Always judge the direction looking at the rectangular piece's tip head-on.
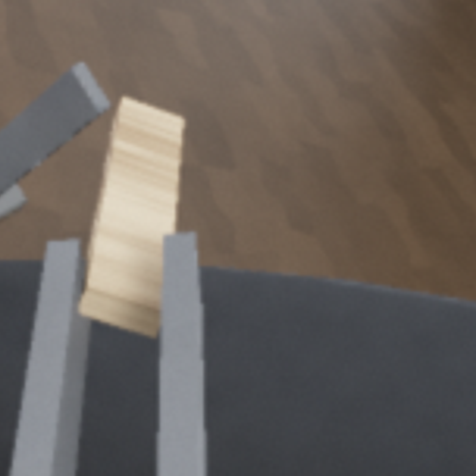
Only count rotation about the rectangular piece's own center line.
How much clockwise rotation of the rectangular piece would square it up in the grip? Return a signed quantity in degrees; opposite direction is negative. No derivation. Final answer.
25
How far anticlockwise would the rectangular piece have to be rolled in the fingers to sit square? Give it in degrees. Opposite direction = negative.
-25
